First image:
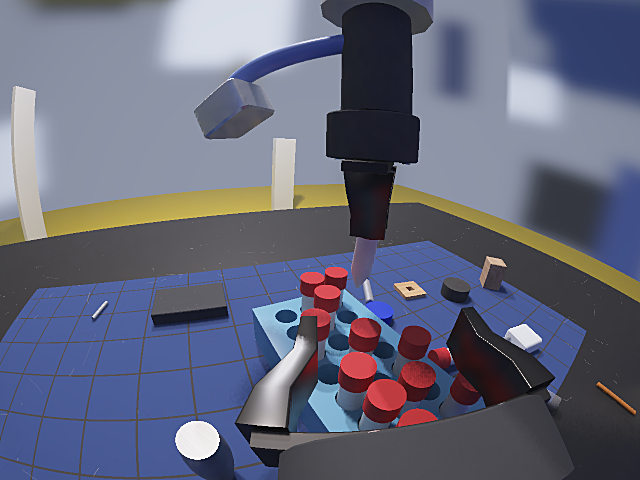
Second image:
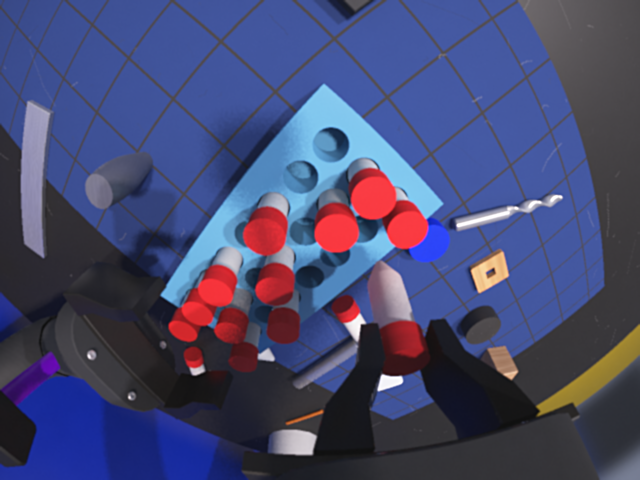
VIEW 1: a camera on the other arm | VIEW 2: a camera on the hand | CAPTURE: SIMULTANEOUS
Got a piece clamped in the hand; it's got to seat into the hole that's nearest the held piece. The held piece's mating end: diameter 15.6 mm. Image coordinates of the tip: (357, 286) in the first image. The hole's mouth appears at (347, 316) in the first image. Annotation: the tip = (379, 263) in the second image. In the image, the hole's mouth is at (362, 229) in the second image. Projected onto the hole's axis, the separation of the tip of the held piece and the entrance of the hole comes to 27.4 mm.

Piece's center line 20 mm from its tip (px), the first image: (362, 263)
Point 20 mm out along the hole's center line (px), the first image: (350, 296)
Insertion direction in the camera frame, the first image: [-0.06, 0.93, 0.36]
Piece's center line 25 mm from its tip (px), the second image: (389, 301)
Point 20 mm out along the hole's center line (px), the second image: (368, 249)
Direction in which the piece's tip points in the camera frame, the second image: [-0.01, -0.56, 0.83]
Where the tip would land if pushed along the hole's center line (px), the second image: (370, 234)
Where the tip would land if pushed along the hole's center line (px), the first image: (353, 314)
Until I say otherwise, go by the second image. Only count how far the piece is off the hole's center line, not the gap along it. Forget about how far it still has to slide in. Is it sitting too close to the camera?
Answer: No
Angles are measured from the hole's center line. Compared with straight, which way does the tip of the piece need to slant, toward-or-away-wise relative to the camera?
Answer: Away from the camera
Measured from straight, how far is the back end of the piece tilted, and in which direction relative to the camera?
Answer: 3°, away from the camera
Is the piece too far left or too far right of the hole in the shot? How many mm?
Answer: Right, 3.2 mm
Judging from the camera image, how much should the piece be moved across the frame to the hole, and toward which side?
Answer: 3.2 mm toward the left
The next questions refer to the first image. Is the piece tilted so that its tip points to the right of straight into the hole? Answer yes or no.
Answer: no
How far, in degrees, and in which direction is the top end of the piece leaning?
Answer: 3° to the right
